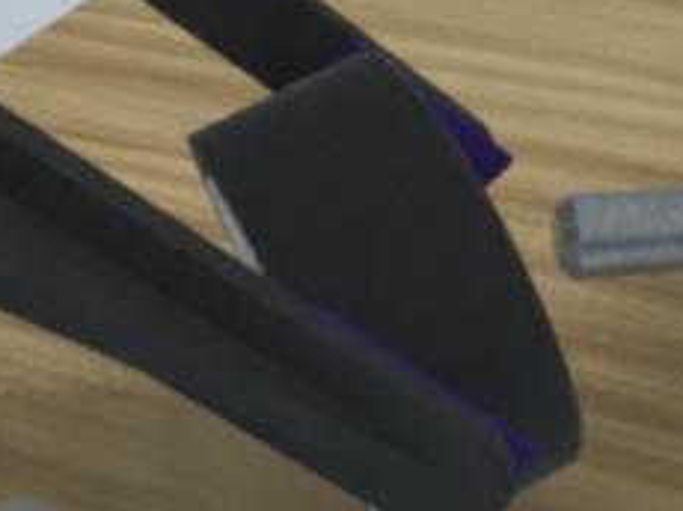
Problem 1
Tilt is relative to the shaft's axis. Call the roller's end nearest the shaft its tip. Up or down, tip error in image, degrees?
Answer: Up 23°

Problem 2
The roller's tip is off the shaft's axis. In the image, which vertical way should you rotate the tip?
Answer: Down

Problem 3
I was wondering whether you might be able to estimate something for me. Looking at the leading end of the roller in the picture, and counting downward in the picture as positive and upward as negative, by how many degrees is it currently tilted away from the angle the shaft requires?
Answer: -23°

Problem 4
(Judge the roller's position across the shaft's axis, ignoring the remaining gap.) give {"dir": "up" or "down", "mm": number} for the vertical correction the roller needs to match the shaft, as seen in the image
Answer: {"dir": "up", "mm": 1}

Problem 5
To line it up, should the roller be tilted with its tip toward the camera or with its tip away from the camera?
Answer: Tilt it 5° with its tip toward the camera.

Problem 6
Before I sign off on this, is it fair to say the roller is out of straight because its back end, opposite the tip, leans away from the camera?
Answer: No

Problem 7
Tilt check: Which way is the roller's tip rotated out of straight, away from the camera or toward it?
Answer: The tip is rotated 5° away from the camera.
